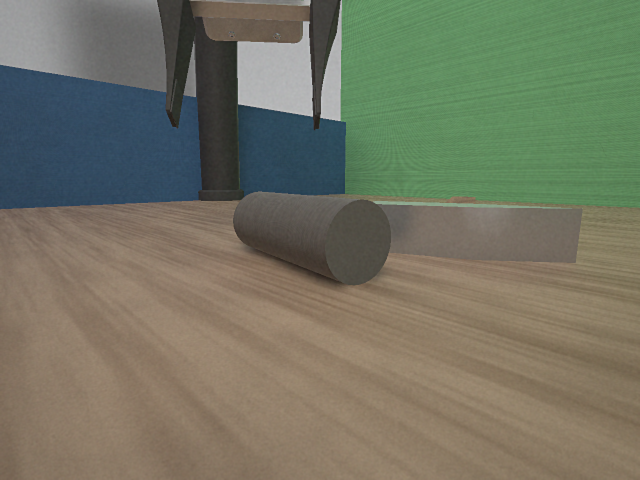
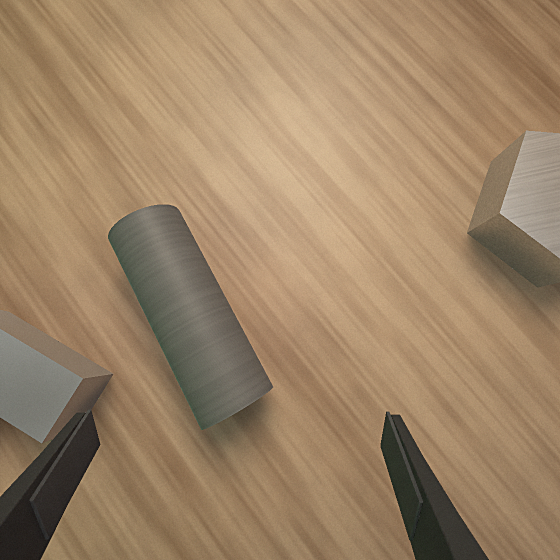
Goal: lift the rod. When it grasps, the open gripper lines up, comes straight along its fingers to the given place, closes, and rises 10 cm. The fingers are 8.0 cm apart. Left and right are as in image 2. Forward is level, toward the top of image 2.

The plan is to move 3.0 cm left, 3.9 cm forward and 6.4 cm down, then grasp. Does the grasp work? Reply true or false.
true

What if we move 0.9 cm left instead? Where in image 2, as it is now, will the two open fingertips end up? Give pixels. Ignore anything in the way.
(62, 427) and (349, 428)

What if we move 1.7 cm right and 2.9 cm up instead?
(113, 457) and (509, 459)

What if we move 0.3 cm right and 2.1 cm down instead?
(135, 413) and (373, 415)
